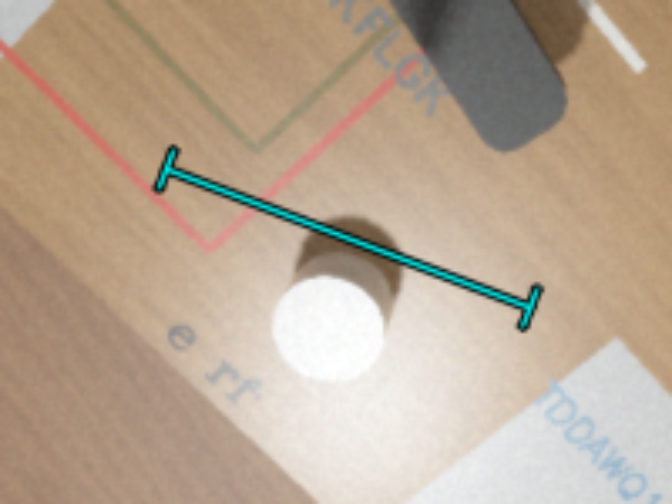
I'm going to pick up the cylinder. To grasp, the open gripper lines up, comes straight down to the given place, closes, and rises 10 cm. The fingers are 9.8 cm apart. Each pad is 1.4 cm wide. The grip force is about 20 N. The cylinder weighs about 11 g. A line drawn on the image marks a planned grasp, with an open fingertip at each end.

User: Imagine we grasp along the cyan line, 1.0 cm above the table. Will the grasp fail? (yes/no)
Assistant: yes
